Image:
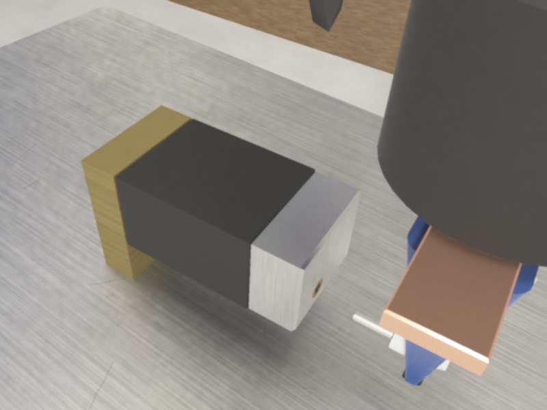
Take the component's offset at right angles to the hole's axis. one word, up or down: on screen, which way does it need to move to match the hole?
up
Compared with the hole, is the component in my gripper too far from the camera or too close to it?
It's too far from the camera.
